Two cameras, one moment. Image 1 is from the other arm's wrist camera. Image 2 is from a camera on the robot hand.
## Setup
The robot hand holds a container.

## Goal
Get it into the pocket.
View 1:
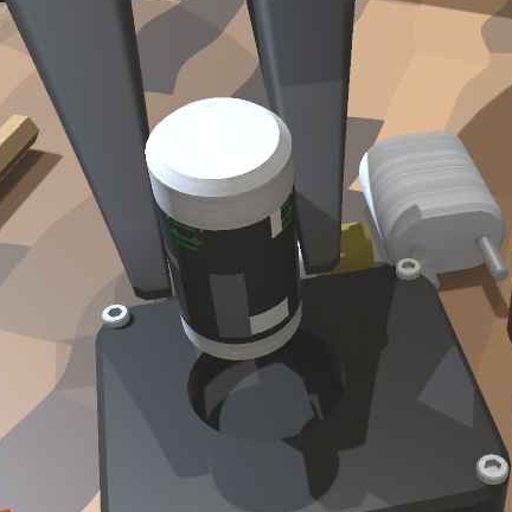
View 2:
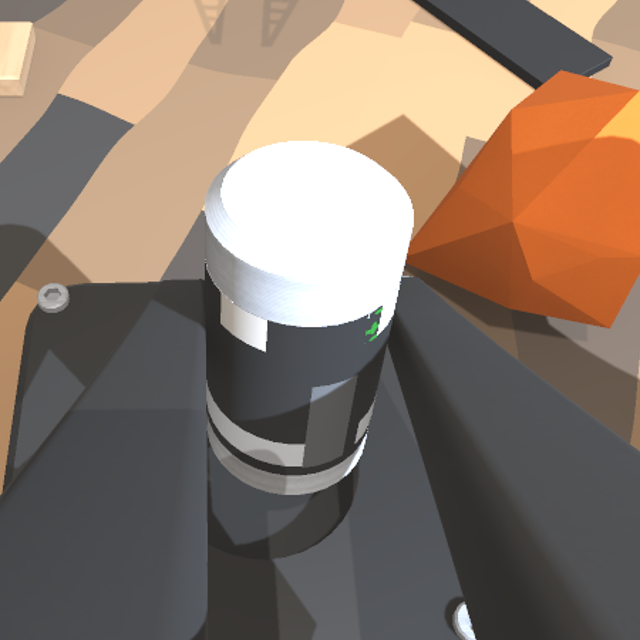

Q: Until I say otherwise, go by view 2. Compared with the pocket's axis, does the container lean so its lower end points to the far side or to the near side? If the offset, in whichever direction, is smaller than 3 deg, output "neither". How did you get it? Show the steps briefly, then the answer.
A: If it were straight, the container would be seen about 26° from end-on
It's seen about 35° from end-on
Its back end leans 35 - 26 = 9° to the far side, so its lower end points to the near side
Final answer: near side

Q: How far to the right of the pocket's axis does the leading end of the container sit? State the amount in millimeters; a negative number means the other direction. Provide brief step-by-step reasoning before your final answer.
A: Lower end at (285, 431), pocket at (260, 459)
Gap along the axis ≈ 16.8 mm
Pushed straight in, it lands at (279, 474)
Its miss has a component of 20.9 px right
Scale that way ≈ 5.7 px/mm
Offset = 20.9 / 5.7 = 3.7 mm
Final answer: 3.7

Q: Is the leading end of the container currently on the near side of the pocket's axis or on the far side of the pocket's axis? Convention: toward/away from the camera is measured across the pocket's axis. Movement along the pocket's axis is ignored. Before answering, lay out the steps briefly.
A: View 2: lower end at (285, 431), pocket at (260, 459)
View 1: lower end at (242, 317), pocket at (266, 379)
Let g be the gap along the axis, d the offset away from view 2's camera, and s the offset to the right in view 2
s ≈ 3.7 mm
In view 2 it looks 4.8 mm out along the axis: 0.41 g + 0.91 d - 0.03 s = 4.8
In view 1 it looks 13.5 mm out along the axis: 0.69 g - 0.72 d + 0.07 s = 13.5
Solving: g = 16.9 mm, d = -2.2 mm
Final answer: near side

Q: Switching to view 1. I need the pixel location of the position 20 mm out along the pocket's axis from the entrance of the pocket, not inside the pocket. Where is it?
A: (258, 313)

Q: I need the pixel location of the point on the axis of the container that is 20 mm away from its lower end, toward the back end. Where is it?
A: (233, 253)

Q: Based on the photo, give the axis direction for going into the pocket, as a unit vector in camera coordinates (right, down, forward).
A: [0.03, 0.73, 0.69]

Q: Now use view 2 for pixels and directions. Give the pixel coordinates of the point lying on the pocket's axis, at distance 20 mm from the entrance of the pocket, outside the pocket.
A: (264, 406)

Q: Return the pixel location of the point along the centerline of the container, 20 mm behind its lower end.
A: (293, 350)

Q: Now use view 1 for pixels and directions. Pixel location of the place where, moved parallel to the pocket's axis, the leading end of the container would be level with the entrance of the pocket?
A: (250, 373)
